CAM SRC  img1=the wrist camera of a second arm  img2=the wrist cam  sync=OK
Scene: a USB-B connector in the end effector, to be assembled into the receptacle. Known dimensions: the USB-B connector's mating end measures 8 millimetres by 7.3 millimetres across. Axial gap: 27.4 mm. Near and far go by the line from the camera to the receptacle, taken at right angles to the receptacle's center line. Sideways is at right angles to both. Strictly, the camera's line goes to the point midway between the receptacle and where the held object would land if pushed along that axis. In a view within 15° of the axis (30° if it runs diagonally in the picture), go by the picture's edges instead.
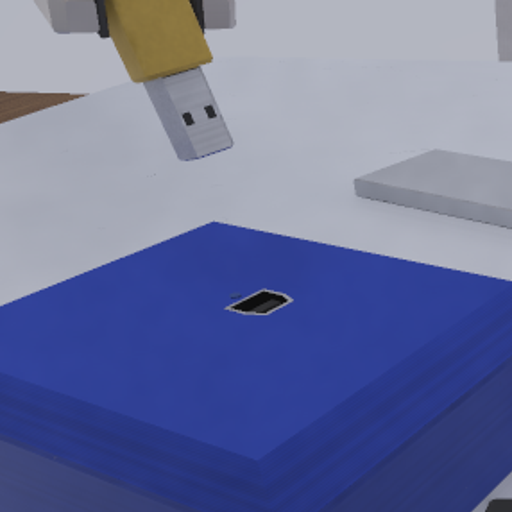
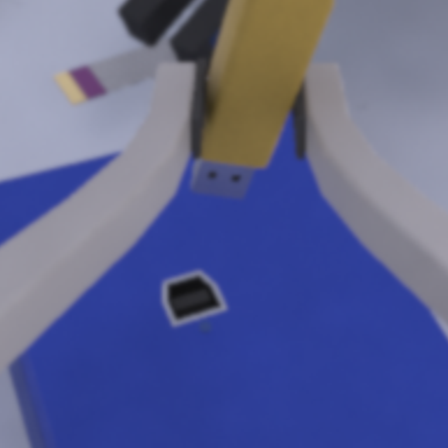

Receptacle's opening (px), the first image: (262, 303)
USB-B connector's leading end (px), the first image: (209, 152)
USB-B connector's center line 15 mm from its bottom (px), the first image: (164, 51)
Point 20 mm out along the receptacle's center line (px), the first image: (234, 192)
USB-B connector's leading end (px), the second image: (218, 176)
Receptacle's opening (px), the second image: (191, 296)
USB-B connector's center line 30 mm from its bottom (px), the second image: (260, 55)
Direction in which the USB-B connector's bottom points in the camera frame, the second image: [-0.21, 0.63, 0.75]
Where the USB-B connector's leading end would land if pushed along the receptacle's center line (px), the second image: (209, 287)
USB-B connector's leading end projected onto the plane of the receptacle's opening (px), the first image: (250, 311)
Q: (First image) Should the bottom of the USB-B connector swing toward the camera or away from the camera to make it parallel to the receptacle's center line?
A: Away
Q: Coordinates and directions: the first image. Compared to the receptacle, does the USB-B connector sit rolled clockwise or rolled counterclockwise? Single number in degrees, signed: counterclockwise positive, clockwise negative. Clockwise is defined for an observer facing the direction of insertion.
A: -23
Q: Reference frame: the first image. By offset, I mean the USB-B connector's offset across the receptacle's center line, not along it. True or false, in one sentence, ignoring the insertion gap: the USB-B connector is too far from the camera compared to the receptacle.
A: False, it is not too far from the camera.
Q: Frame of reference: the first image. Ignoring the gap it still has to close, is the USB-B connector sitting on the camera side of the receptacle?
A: Yes
